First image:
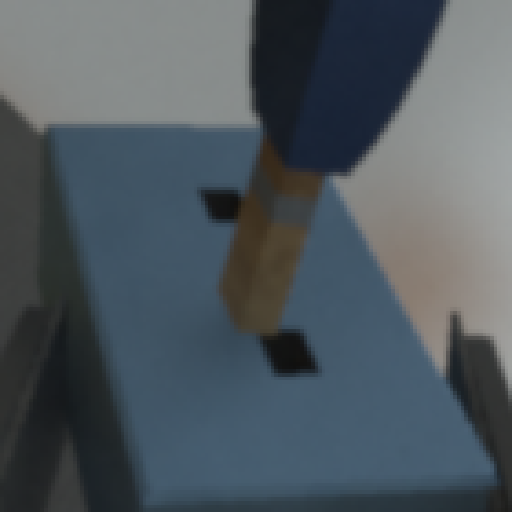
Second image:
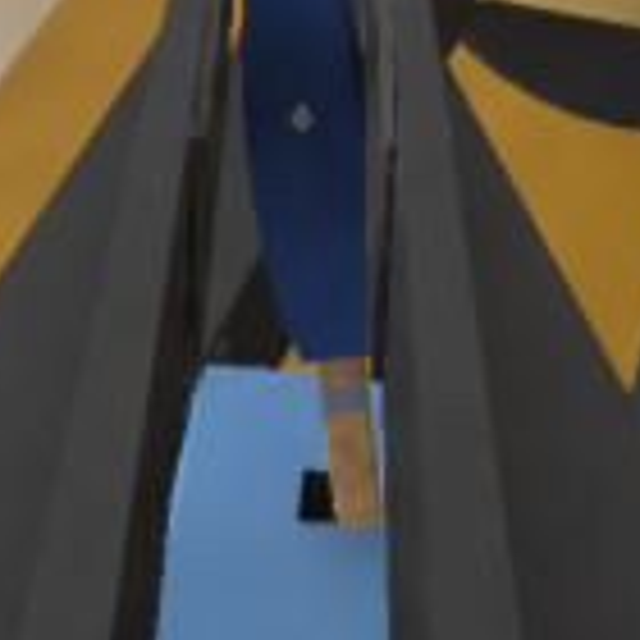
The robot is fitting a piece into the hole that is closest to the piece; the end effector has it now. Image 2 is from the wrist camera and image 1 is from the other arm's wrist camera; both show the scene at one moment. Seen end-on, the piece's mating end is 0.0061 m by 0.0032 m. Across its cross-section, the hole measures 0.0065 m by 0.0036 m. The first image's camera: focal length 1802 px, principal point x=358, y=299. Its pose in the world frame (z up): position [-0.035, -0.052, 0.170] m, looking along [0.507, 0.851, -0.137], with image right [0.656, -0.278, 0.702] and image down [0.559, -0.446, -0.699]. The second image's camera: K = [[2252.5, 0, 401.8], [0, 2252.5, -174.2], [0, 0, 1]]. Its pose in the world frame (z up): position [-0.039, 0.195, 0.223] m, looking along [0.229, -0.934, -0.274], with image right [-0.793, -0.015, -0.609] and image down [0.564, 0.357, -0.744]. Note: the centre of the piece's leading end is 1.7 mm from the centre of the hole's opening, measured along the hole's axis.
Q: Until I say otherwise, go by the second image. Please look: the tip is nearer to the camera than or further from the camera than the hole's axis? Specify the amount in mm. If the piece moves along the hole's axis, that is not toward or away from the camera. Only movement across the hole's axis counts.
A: Nearer, 3.2 mm
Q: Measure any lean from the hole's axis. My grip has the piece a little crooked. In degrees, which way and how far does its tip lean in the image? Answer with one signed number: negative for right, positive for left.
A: -9°
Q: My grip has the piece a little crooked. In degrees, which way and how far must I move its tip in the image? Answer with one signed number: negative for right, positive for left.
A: 9°
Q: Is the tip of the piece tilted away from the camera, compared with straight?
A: No
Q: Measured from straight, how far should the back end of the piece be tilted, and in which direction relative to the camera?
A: 3°, toward the camera
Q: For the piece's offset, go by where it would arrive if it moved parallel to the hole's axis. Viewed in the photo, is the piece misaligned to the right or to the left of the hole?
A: Right
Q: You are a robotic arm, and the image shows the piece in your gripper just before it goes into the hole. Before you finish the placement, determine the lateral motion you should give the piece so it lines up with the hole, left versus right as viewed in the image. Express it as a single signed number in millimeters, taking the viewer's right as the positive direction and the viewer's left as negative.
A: -2.6 mm
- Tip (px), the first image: x=246, y=312
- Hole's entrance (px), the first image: x=288, y=352
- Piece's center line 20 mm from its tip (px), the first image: x=320, y=67
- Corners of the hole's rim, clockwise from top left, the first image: x=255, y=330, x=301, y=329, x=322, y=374, x=273, y=376
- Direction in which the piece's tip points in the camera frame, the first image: [-0.28, 0.84, 0.45]
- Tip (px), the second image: x=359, y=505
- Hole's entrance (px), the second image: x=324, y=496
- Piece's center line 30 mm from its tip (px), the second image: x=309, y=117
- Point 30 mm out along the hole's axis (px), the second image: x=342, y=123
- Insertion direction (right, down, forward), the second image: [-0.05, 0.95, 0.31]
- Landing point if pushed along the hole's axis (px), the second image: x=358, y=524
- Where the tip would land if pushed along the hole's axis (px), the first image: x=244, y=331
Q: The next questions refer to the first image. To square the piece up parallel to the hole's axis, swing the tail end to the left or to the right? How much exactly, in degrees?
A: Left, 10°
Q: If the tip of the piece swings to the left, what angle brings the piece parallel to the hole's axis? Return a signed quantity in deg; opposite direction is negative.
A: -10
